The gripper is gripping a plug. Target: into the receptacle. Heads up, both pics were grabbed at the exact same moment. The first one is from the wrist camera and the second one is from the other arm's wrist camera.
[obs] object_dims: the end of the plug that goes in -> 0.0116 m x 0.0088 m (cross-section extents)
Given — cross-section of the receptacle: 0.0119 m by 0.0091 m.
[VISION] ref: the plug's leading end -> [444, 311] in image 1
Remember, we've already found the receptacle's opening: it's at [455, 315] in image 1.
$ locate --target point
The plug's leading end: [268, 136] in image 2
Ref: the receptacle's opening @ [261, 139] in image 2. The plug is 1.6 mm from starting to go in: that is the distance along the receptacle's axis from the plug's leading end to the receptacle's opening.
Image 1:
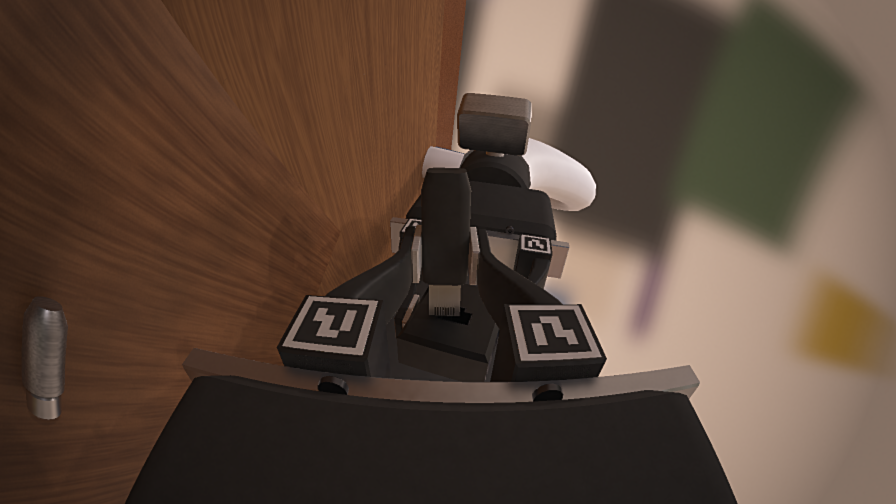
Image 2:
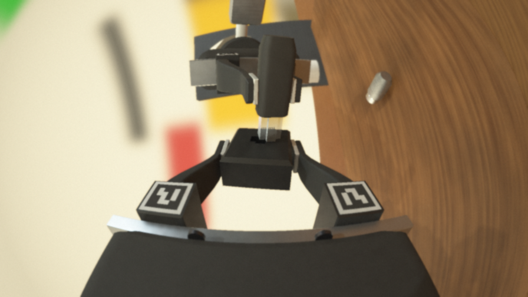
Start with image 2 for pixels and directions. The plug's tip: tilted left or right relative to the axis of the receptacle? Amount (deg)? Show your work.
Tip at [268, 136]
50 mm back along its center line: [277, 45]
If it were straight, that would be at [270, 44]
The difference has a component of 7.2 px right
At about 2.1 px/mm, that's 7.2 / 2.1 = 3.4 mm
Its back end leans asin(3.4 / 50) = 4° that way, so its tip points left
Answer: left, 4°
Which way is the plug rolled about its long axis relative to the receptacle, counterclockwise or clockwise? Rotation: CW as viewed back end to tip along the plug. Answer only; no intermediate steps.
counterclockwise
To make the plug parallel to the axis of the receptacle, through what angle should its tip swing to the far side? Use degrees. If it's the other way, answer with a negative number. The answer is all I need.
-8
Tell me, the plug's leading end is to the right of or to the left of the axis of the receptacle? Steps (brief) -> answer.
Tip at [268, 136], receptacle at [261, 139]
Gap along the axis ≈ 1.6 mm
Pushed straight in, it lands at [268, 139]
Its miss has a component of 7.6 px right
Scale that way ≈ 1.77 px/mm
Offset = 7.6 / 1.77 = 4.3 mm
Answer: right
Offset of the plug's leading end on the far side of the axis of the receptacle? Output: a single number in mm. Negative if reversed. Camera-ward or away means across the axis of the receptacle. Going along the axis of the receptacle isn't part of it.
0.3
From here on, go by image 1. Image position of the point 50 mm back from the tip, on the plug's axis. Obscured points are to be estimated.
[446, 183]
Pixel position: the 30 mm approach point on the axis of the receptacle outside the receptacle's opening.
[461, 251]
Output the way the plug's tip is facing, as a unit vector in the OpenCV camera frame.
[-0.01, 0.92, 0.38]
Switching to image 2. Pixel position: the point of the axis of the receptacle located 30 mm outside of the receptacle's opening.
[261, 86]
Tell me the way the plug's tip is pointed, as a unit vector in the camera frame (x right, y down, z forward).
[-0.06, 0.82, 0.57]
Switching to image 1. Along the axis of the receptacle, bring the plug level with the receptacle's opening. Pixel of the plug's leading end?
[444, 314]
